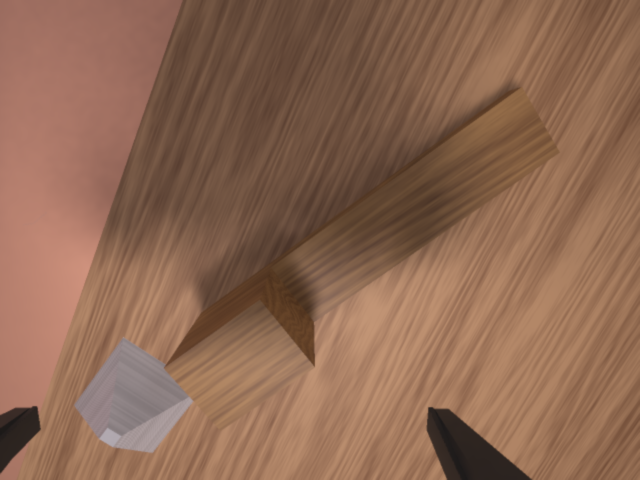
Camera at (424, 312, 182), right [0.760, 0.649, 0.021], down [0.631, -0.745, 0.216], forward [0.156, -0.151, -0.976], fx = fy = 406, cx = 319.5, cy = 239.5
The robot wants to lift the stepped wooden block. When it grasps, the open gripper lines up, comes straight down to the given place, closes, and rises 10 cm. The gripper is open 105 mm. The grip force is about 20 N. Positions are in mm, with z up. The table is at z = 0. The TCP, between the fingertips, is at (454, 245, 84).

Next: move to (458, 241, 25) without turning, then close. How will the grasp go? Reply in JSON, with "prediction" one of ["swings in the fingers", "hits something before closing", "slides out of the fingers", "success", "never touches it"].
{"prediction": "success"}
